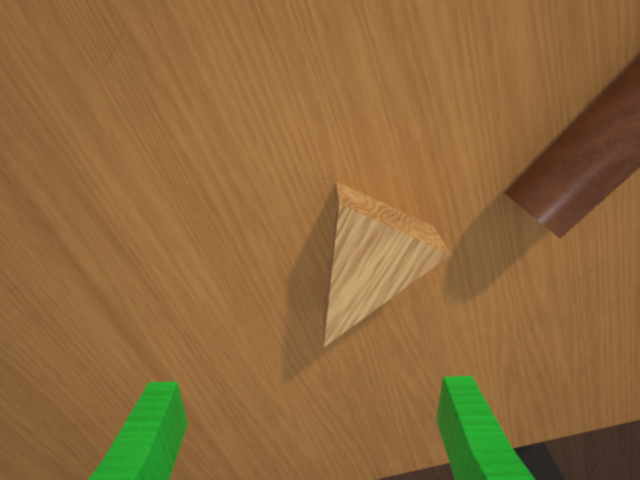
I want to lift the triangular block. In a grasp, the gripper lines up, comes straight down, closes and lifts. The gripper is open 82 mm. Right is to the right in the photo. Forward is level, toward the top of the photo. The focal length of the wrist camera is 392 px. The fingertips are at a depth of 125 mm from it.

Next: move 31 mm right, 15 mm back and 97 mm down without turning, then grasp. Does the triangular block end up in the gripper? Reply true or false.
false

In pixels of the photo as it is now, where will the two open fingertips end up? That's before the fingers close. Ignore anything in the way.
(295, 279) and (442, 276)
